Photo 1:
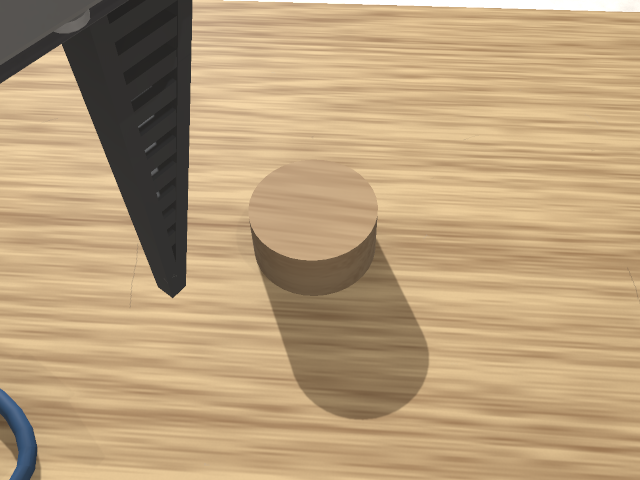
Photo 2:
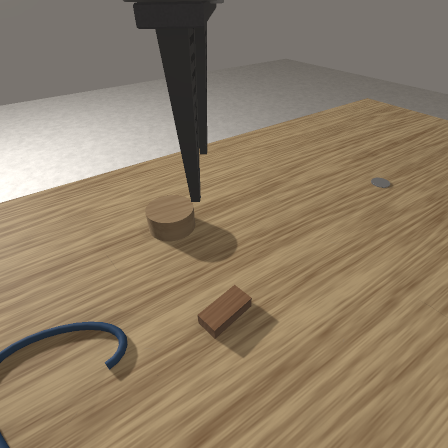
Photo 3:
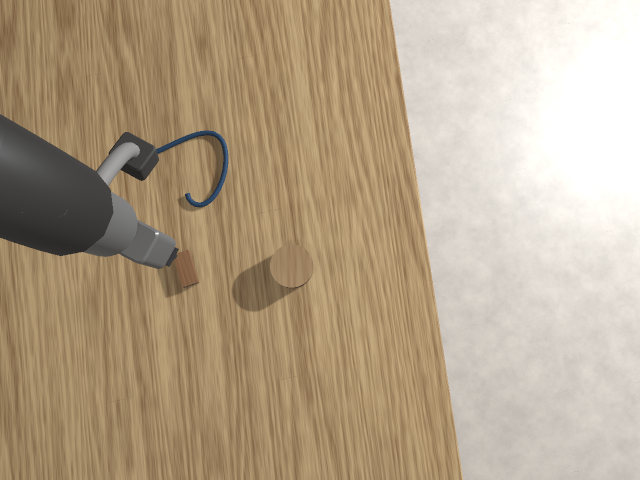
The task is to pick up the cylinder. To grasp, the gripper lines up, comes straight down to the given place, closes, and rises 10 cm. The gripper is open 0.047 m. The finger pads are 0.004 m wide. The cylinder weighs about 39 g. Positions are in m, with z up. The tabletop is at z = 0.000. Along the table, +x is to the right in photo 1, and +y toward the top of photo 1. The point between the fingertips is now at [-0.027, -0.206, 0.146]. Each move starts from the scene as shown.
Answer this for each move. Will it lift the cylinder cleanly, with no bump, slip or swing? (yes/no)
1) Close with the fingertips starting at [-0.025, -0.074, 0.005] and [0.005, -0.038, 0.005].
no
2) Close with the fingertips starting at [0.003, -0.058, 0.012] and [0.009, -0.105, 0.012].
no
